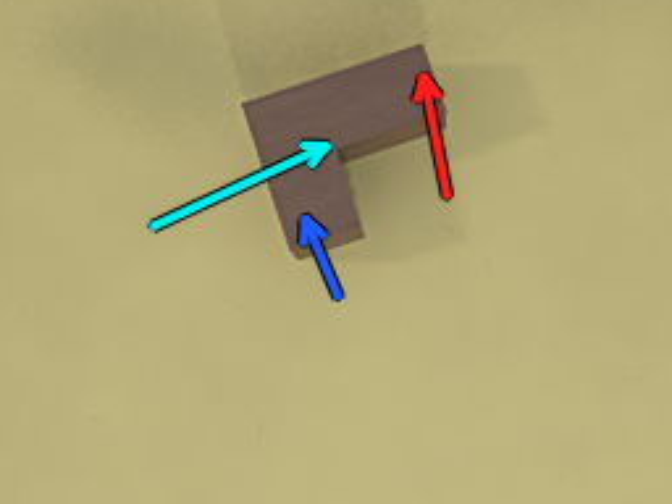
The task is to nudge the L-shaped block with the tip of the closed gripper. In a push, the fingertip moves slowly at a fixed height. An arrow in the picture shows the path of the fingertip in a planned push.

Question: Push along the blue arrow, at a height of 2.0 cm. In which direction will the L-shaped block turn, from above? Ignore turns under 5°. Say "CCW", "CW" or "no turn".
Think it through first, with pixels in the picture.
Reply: The push goes from [338, 296] to [305, 219].
In the picture, it goes mostly up.
The center of mass is at [337, 143].
The push's line passes left of the center of mass.
Pushing up, left of the center of mass, turns it clockwise.
Answer: CW
